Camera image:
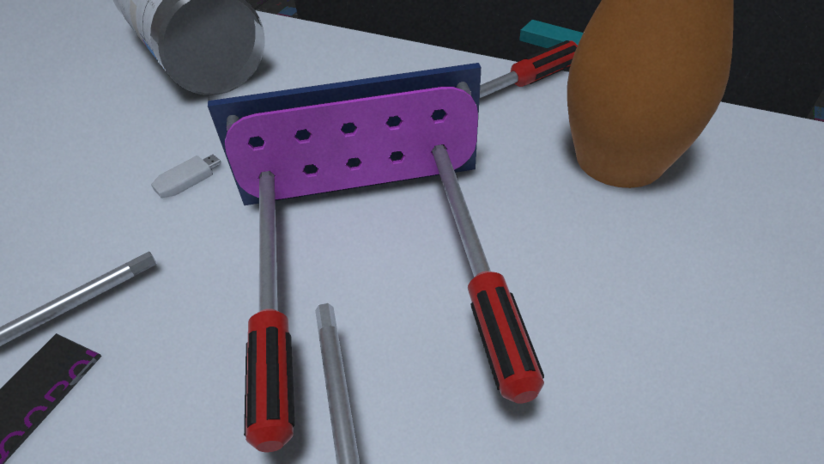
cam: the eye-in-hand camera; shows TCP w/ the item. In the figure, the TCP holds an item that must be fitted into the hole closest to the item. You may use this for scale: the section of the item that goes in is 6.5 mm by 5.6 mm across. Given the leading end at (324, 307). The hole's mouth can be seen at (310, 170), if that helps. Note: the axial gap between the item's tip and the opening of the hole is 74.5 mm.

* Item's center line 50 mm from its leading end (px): (345, 444)
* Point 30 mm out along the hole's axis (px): (315, 217)
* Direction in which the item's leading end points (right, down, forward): [-0.22, -0.72, 0.66]
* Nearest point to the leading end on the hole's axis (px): (323, 306)
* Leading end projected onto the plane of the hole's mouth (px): (311, 172)

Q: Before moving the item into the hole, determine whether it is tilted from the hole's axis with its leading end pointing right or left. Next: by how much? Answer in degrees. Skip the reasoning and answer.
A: Left, 3°

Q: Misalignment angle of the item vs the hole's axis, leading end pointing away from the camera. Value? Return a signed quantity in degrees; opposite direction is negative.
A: 0
